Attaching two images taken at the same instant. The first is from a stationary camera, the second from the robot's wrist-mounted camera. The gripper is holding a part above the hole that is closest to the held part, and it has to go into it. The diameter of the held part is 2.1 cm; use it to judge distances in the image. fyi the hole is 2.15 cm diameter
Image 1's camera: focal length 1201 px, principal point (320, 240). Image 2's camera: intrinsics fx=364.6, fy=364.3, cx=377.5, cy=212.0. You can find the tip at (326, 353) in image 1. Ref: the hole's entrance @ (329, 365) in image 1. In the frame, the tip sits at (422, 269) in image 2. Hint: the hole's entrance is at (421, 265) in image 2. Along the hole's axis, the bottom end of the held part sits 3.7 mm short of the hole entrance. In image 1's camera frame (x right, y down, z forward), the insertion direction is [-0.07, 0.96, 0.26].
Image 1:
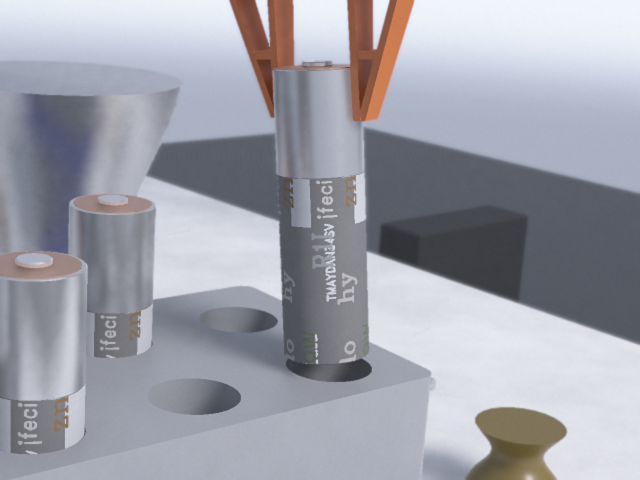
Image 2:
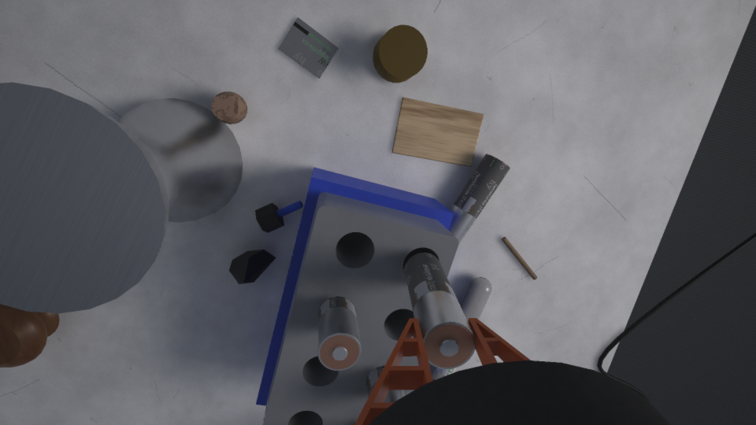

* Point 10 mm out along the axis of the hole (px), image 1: (331, 327)
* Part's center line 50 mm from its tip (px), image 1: (319, 151)
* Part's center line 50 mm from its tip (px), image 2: (439, 317)
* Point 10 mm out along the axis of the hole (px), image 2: (426, 272)
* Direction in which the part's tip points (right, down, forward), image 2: [-0.02, -0.27, 0.96]
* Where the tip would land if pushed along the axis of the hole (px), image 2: (421, 267)
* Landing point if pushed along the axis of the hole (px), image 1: (325, 367)

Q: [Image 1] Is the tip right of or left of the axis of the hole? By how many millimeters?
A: Left, 0.8 mm

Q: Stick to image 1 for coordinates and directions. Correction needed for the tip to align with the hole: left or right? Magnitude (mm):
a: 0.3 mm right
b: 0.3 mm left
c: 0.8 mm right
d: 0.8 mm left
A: c

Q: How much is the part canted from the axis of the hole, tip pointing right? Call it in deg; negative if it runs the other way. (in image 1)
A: 6

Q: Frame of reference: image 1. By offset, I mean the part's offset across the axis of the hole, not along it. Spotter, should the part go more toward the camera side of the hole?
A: No

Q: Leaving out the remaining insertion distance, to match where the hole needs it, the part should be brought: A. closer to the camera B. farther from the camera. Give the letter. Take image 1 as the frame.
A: B

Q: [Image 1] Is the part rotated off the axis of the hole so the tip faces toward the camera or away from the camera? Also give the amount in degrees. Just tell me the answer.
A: Toward, 3°
